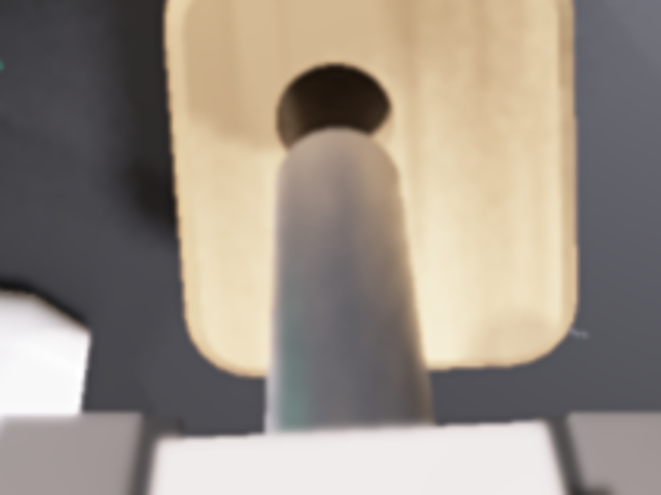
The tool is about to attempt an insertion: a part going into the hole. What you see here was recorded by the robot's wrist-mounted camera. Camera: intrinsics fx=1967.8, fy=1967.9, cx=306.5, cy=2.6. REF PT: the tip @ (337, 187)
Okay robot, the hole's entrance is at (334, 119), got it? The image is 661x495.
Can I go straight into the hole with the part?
Yes. It's lined up and straight, so guide it straight in.
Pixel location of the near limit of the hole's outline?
(332, 62)
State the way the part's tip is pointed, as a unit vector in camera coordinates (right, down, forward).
[-0.01, -0.28, 0.96]
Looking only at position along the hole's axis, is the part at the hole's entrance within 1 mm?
No
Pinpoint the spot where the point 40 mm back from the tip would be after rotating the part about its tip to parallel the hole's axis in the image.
(348, 454)
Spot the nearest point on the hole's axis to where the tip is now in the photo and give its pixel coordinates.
(337, 188)
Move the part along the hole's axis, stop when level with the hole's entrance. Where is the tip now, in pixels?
(334, 119)
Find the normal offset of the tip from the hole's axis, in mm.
0 mm
